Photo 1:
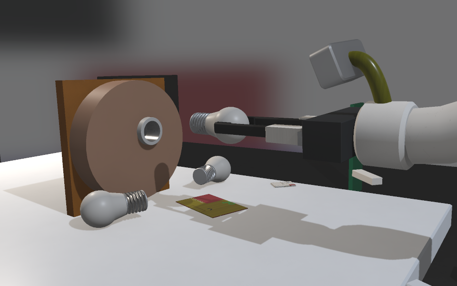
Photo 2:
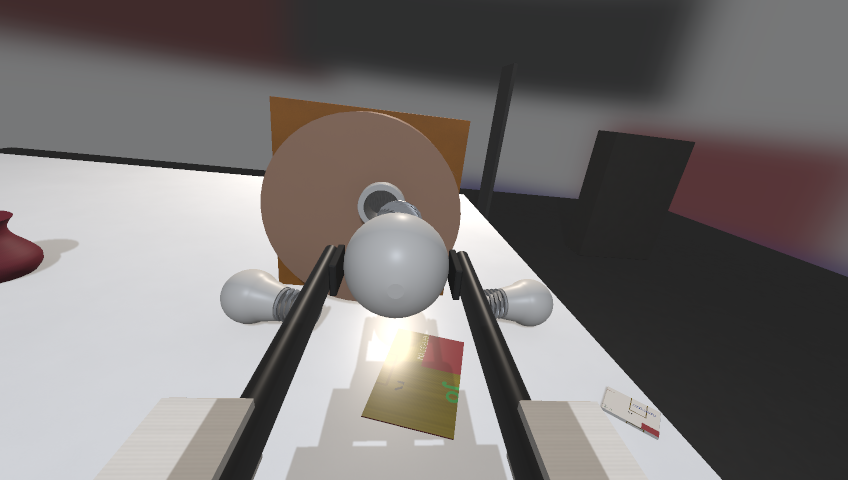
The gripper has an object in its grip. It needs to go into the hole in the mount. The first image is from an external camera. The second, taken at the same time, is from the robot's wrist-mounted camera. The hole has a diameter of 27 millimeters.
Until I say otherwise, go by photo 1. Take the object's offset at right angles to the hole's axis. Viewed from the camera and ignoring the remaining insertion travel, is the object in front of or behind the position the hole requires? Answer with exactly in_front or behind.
behind

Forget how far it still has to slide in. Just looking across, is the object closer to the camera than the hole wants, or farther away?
farther away

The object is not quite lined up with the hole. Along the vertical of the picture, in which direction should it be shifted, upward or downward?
Downward

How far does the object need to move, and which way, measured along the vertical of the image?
14 mm toward the bottom
